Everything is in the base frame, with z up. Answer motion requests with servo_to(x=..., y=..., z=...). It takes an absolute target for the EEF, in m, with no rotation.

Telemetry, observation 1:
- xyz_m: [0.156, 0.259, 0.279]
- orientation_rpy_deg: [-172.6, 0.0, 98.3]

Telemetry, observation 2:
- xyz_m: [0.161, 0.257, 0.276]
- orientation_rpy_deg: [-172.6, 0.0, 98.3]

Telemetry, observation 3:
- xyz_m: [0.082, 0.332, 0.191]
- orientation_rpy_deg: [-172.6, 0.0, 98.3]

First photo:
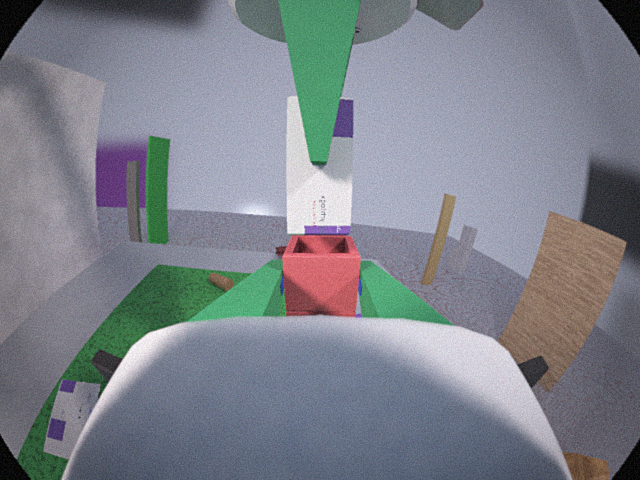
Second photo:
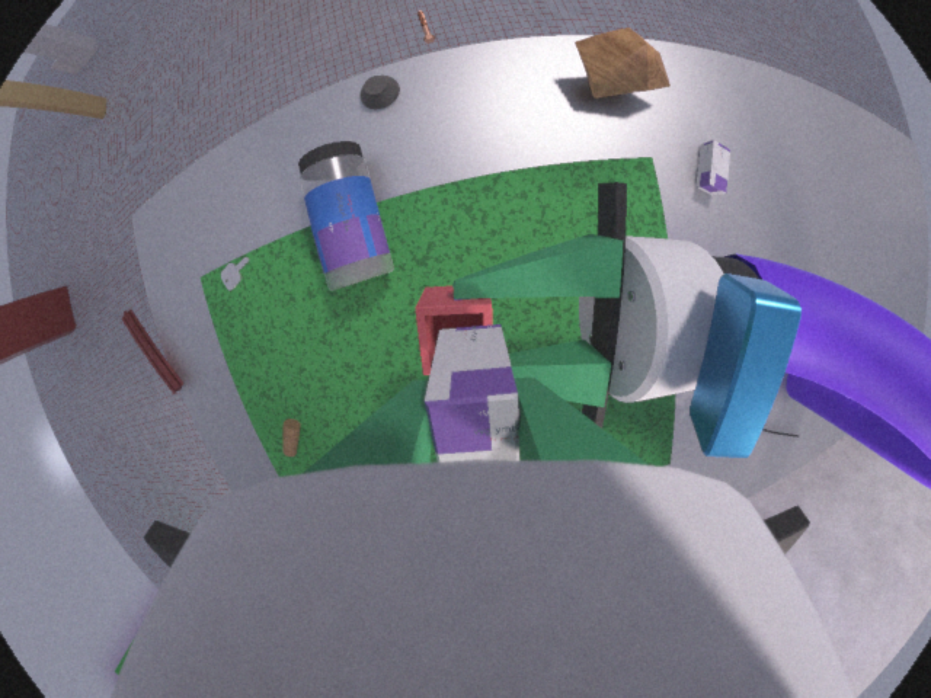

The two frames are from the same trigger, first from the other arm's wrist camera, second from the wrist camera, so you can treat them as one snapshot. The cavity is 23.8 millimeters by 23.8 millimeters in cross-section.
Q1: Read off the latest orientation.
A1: [-172.6, 0.0, 98.3]
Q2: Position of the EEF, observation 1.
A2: [0.156, 0.259, 0.279]
